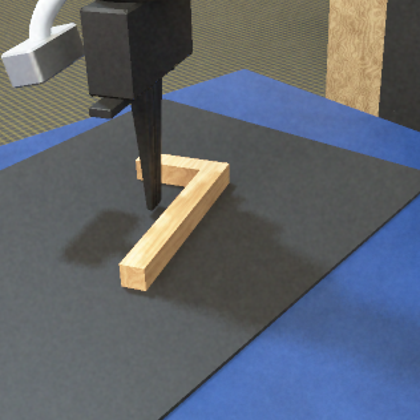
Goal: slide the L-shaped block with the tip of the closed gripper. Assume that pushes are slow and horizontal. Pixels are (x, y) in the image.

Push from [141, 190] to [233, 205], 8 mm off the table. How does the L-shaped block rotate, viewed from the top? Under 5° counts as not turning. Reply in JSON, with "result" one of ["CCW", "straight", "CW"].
{"result": "CW"}
